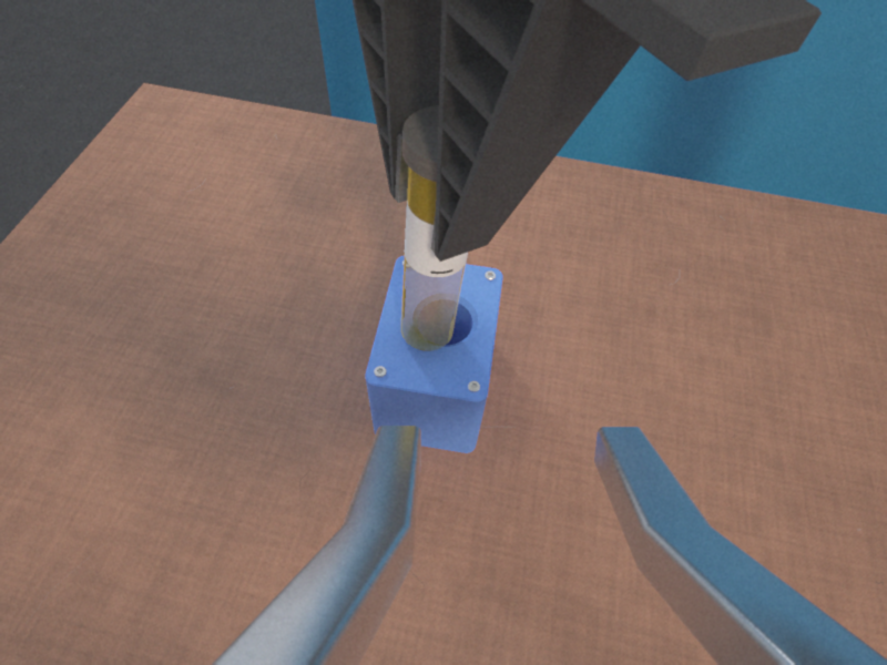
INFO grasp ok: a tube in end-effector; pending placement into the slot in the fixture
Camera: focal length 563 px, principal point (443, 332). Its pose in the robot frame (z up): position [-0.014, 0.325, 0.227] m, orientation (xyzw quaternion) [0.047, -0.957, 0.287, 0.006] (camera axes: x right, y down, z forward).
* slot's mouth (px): (445, 319)
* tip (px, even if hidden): (426, 330)
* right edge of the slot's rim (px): (473, 320)
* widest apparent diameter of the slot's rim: 56 px
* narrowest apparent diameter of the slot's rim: 45 px
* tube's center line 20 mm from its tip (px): (430, 299)
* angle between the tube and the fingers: 1.4°
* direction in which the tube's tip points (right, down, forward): [-0.09, 0.56, 0.82]
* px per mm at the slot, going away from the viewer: 2.0
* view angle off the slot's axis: 34.8°
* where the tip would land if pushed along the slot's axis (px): (426, 332)
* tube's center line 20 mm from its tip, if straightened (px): (427, 300)

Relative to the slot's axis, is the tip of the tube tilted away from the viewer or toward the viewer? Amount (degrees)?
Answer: 1.1° toward

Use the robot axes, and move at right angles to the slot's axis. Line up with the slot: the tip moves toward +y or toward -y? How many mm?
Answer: 7.3 mm -y

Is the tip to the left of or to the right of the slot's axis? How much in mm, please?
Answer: 7.2 mm left

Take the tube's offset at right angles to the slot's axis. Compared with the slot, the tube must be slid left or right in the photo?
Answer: Right

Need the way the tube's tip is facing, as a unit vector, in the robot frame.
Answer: [0.05, 0.02, -1.00]

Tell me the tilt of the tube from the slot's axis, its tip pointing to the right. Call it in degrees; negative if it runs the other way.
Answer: -3.0

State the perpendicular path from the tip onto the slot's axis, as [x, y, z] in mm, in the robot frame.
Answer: [-6.9, -7.3, 0.0]

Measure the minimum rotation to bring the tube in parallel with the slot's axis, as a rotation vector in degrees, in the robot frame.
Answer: [-1, 3, 0]

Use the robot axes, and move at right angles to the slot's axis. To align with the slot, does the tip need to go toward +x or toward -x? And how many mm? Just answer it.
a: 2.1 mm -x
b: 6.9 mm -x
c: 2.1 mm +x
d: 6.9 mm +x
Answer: b

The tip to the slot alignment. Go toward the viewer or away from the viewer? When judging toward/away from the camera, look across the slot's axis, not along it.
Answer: away

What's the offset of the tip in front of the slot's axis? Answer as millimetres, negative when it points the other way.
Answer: 6.9
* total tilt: 3.2°
